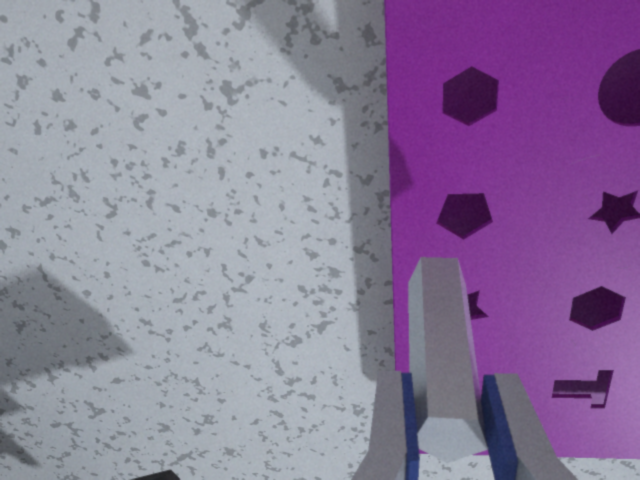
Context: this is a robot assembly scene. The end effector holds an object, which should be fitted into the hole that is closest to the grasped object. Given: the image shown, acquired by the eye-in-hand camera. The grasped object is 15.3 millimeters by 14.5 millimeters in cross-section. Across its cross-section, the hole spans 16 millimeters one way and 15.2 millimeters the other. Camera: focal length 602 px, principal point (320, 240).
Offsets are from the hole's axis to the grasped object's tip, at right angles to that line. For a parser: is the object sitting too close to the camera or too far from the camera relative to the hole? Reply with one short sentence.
It is too far from the camera.

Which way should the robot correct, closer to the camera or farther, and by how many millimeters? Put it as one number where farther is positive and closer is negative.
-6.6 mm

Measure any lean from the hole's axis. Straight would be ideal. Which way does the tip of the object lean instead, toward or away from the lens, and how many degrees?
Toward the lens, 3.4°

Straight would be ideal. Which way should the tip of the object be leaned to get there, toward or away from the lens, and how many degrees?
Away from the lens, 3.4°

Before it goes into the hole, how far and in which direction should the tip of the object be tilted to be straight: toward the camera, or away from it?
3.4° away from the camera

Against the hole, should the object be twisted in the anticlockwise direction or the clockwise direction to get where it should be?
anticlockwise

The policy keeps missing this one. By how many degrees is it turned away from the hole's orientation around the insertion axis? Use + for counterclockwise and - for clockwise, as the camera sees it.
-2.8°

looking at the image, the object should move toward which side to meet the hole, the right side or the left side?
the right side
